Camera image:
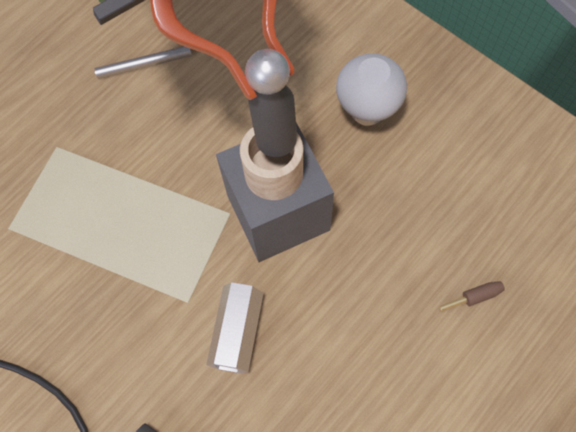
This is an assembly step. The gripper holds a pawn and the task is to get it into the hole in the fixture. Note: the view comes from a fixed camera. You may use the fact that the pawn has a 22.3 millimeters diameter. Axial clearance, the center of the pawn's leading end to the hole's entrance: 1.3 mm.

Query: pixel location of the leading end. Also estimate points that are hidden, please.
(276, 138)

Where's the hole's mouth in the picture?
(271, 148)

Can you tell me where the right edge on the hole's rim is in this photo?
(294, 146)

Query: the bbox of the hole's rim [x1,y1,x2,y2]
[247, 128, 294, 170]

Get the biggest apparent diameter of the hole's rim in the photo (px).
47

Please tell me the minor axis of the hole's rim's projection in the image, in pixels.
42

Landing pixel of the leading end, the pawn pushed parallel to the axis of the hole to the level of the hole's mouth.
(276, 139)

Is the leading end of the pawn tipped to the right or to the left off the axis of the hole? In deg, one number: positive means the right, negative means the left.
1

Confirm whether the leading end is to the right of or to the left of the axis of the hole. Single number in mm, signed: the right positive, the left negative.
3

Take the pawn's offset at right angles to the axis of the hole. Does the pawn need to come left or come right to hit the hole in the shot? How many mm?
Left, 3 mm

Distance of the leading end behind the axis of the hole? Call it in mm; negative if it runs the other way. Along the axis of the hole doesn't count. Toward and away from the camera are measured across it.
5

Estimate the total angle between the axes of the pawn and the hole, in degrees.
2
